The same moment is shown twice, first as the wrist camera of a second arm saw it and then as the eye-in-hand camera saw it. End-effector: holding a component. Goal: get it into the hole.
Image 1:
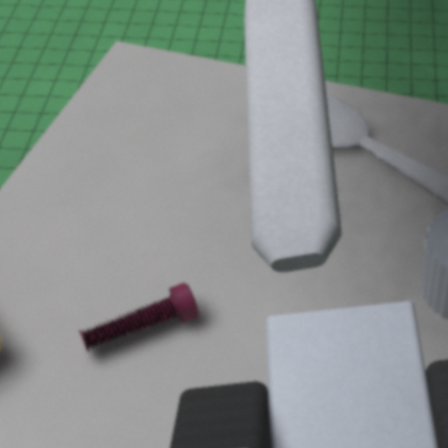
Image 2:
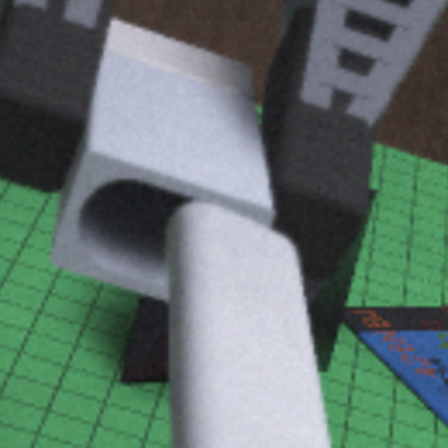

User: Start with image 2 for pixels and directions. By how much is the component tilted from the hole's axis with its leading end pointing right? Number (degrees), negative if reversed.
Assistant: 0
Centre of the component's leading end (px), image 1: (298, 263)
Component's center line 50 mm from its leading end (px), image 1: (281, 18)
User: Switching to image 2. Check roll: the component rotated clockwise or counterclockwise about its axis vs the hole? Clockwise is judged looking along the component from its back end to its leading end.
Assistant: Clockwise
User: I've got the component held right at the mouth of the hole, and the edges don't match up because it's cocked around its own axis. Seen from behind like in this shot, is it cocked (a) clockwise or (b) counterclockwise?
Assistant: a
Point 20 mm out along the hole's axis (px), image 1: (330, 214)
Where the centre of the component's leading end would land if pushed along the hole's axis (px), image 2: (228, 201)
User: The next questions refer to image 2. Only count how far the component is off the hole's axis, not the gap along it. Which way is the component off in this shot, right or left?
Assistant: It's off to the right.
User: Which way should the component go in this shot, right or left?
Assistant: It should go left.
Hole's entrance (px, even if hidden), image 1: (342, 333)
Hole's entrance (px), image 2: (162, 237)
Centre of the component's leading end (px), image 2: (231, 230)
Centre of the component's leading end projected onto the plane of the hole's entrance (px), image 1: (302, 315)
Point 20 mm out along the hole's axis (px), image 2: (162, 318)
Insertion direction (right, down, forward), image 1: [0.12, 0.80, -0.59]
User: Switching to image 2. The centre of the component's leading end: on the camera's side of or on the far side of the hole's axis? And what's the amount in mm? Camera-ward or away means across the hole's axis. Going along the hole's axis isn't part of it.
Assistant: Camera's side, 3 mm
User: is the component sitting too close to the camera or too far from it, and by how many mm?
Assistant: too close to the camera, 3 mm
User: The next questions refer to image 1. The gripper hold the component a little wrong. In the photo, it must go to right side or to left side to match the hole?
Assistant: Right side
